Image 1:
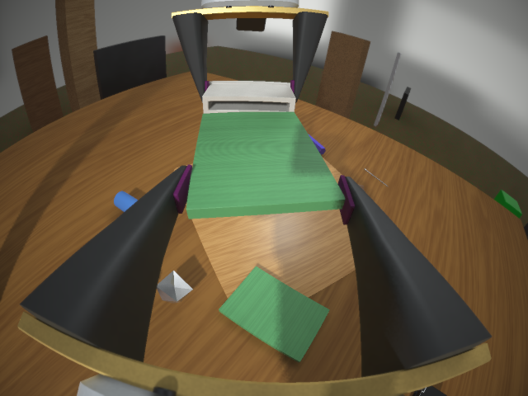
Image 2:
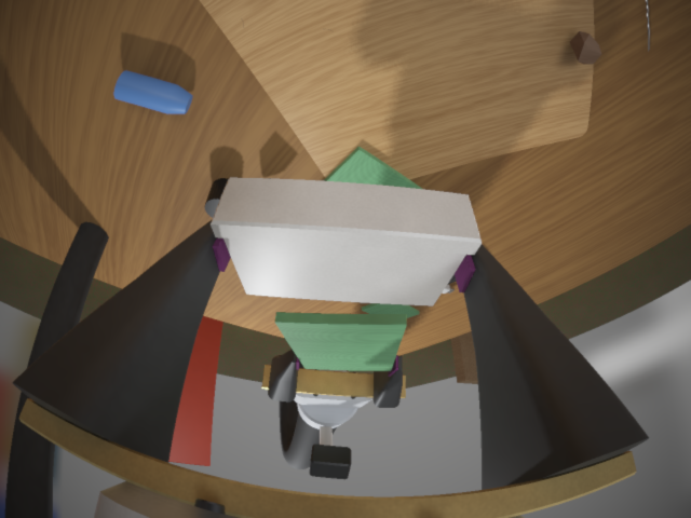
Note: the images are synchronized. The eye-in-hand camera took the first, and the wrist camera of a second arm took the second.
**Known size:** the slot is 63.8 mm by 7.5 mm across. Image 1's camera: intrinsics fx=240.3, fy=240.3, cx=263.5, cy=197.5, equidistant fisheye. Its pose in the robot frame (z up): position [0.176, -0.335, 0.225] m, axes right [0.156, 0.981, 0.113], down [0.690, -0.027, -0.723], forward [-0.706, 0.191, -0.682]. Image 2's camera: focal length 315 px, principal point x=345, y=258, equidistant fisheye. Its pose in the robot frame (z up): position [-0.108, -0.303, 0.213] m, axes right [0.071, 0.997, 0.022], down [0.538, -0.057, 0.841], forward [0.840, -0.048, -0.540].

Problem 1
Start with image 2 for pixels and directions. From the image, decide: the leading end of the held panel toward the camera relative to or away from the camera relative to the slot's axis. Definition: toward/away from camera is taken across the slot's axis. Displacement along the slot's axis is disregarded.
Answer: toward
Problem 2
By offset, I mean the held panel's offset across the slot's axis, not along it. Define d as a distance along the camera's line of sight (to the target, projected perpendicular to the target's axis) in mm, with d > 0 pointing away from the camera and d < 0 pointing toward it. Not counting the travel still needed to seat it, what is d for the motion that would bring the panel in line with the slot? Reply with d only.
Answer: 3.2
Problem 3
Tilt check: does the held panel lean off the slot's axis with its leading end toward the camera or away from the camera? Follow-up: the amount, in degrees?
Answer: 1° toward
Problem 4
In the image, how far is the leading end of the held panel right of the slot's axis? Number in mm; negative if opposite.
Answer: 1.0
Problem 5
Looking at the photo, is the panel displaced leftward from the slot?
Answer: No
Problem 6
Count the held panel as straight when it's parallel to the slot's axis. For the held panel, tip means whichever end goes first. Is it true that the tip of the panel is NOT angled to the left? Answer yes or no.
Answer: no
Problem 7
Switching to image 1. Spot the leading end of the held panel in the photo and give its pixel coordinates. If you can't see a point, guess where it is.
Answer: x=248, y=115
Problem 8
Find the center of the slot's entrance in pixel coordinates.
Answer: x=248, y=105
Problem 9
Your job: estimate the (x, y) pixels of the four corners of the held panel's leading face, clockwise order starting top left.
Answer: x=202, y=113, x=293, y=111, x=293, y=118, x=203, y=120
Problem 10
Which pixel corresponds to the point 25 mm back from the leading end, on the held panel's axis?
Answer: x=252, y=131
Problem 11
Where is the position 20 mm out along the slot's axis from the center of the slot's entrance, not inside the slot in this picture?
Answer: x=247, y=115
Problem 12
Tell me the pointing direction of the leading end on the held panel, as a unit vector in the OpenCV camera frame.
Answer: [-0.14, -0.67, 0.73]
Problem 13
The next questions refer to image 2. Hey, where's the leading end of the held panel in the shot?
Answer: x=339, y=318
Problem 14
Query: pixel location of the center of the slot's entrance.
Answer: x=341, y=283
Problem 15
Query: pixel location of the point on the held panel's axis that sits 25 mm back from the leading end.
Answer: x=342, y=337
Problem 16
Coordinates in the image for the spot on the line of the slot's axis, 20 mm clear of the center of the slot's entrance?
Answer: x=339, y=305
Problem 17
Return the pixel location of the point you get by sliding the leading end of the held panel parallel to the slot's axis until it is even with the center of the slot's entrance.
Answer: x=343, y=290
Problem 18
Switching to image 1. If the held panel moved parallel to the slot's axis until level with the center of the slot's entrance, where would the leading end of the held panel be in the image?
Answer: x=249, y=102
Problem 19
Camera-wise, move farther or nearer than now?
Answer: Farther
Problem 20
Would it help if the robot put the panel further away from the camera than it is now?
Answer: Yes
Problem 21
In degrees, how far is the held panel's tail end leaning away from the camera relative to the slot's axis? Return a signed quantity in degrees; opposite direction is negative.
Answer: 0
